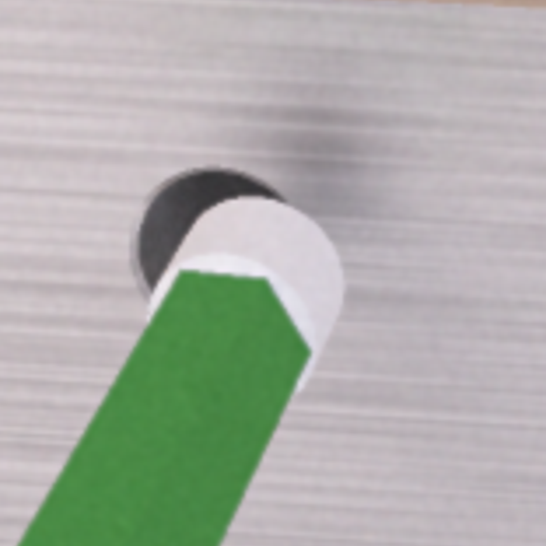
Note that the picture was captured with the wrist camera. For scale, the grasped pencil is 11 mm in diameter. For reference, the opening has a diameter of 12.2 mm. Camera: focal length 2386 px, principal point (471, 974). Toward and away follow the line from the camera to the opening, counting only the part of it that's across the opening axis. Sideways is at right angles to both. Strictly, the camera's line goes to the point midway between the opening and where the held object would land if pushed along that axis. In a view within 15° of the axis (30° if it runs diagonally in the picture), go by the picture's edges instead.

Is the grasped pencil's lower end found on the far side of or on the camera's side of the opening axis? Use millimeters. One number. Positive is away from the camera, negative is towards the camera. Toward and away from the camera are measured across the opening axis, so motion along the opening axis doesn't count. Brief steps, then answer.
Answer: Leading end at (266, 270), opening at (221, 259)
Gap along the axis ≈ 10.9 mm
Pushed straight in, it lands at (290, 206)
Its miss has a component of 76.5 px towards the camera
Scale that way ≈ 13.43 px/mm
Offset = 76.5 / 13.43 = 5.7 mm
So: -5.7

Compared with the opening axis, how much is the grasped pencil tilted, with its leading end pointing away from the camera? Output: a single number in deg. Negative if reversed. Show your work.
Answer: If it were straight, the grasped pencil would be seen about 25° from end-on
It's seen about 30° from end-on
Its back end leans 30 - 25 = 5° away from the camera, so its leading end points towards the camera
So: -5

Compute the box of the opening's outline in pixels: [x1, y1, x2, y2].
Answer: [136, 174, 306, 340]

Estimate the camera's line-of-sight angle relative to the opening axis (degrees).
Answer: 25

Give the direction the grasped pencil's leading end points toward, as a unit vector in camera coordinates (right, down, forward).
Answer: [0.18, -0.67, 0.72]

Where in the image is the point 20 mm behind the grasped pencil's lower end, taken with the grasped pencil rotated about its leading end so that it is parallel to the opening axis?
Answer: (214, 405)
